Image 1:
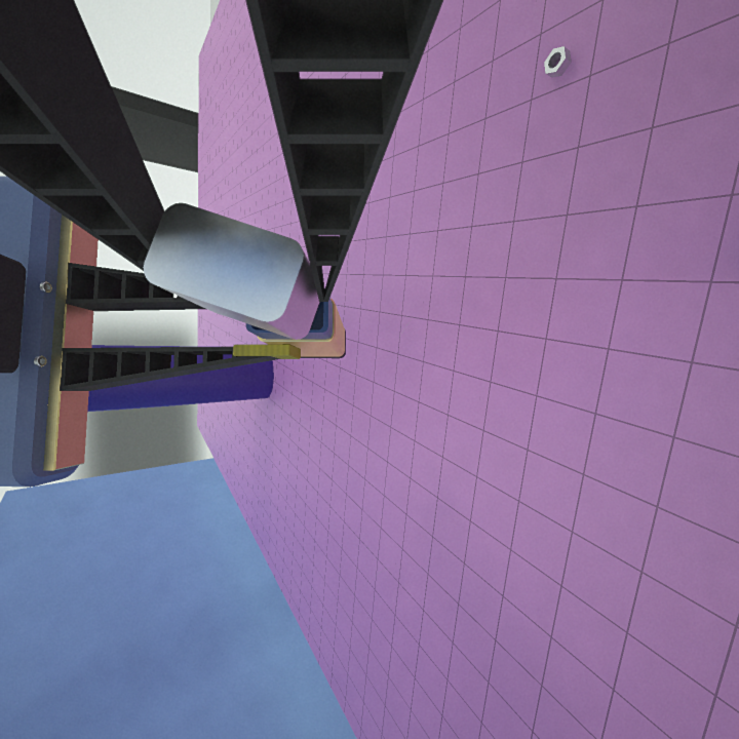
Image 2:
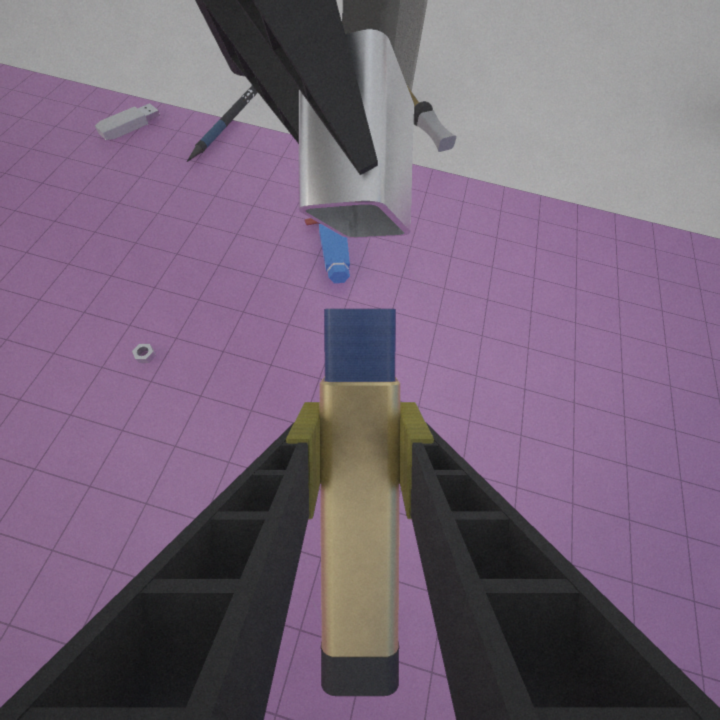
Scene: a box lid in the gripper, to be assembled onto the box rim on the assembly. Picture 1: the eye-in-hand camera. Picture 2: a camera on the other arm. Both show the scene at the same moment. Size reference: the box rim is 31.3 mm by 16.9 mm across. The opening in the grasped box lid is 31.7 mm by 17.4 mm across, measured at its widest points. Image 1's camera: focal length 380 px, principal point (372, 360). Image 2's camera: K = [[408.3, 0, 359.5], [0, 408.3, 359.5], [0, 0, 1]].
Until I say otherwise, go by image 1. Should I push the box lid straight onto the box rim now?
No. Twist the box lid 18.7 deg counterclockwise, as seen from its back end. Move the box lid 2.6 mm right. Then slide it straight on.
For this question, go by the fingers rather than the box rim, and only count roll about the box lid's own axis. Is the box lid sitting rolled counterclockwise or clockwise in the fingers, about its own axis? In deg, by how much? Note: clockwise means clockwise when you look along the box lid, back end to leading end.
18.7 deg clockwise
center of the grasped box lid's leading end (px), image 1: (264, 296)
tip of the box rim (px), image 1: (287, 310)
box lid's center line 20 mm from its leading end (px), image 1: (243, 278)
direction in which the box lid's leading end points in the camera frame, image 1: [0.00, 0.07, 1.00]
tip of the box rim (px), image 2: (359, 311)
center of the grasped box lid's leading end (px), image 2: (360, 223)
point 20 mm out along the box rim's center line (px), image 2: (359, 234)
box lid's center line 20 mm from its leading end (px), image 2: (361, 141)
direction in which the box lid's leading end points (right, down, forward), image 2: [-0.02, 1.00, 0.09]
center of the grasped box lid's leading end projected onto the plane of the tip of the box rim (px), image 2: (360, 310)
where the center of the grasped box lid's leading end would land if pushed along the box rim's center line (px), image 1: (280, 310)
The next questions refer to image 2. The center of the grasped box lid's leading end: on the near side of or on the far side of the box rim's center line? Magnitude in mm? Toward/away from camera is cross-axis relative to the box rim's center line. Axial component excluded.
2.6 mm to the near side
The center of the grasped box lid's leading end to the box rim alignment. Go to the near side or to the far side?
far side
